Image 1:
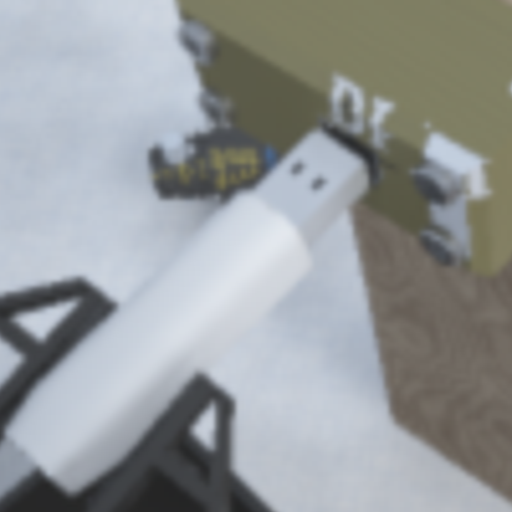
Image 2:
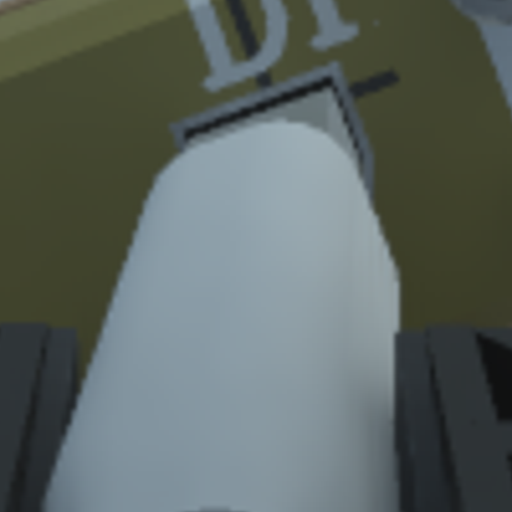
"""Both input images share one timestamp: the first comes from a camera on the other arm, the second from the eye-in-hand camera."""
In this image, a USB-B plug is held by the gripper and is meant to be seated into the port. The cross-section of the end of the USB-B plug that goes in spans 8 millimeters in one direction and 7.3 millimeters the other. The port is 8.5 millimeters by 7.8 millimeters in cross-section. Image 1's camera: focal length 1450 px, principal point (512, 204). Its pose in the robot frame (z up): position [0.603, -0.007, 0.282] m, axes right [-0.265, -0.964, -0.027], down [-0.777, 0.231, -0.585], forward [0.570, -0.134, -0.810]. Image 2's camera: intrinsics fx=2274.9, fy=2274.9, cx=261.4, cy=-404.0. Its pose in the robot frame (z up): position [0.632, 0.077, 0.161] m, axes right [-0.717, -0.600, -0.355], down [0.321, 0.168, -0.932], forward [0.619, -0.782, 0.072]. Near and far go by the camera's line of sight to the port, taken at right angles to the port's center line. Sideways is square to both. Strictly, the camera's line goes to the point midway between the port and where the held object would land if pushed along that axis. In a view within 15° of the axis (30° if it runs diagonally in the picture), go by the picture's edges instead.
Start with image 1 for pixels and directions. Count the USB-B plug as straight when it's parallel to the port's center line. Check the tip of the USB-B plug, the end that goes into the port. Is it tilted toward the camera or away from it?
Toward the camera
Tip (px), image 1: (346, 160)
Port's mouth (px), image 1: (351, 154)
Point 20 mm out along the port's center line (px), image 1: (240, 264)
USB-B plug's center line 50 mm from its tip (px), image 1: (39, 462)
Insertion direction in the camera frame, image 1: [0.60, -0.66, 0.46]
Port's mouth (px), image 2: (283, 172)
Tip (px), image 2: (285, 176)
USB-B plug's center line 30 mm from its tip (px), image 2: (248, 408)
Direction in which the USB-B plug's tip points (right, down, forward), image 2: [0.06, -0.05, 1.00]
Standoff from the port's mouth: 1.0 mm
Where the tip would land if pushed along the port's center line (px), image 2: (285, 172)
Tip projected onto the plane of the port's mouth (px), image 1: (351, 155)
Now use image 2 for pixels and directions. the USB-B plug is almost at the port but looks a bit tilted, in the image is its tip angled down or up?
its tip is angled up.
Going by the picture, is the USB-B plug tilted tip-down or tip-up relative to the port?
tip-up
